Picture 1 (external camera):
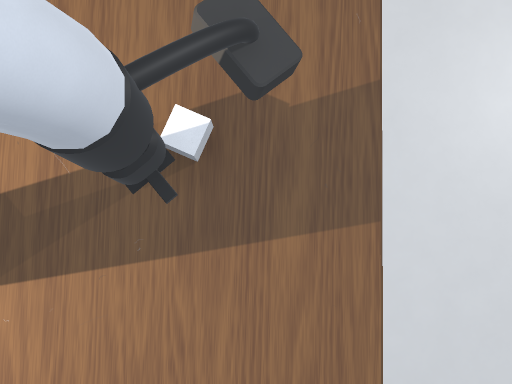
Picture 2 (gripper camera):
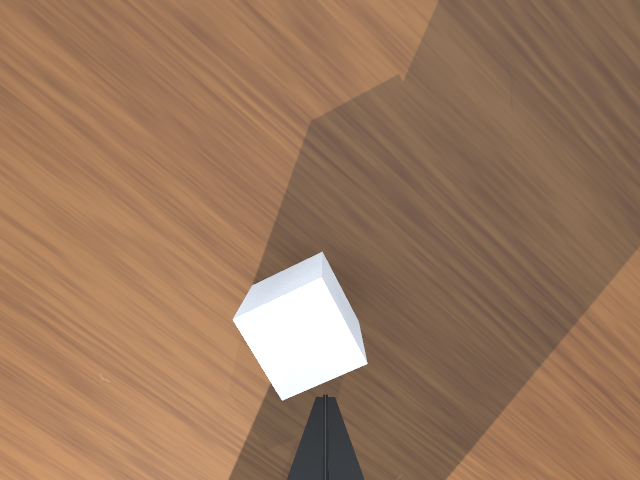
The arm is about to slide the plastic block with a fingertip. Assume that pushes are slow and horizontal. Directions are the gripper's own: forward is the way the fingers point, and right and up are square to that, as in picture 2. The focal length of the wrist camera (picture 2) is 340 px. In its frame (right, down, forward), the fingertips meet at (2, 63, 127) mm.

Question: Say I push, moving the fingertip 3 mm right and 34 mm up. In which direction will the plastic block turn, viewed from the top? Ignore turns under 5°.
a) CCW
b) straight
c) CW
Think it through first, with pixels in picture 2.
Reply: The push goes from (325, 407) to (333, 323).
In picture 2, it goes mostly up.
The center of mass is at (303, 320).
The push's line passes right of the center of mass.
Pushing up, right of the center of mass, turns it counterclockwise.
Answer: a

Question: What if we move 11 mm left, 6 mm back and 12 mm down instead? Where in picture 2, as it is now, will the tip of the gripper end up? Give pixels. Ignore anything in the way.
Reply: (296, 447)

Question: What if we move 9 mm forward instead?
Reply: (325, 391)

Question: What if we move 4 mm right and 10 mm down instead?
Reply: (336, 429)

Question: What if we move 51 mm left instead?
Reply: (191, 406)

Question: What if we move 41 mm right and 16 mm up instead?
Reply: (439, 370)

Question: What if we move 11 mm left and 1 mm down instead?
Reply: (296, 410)
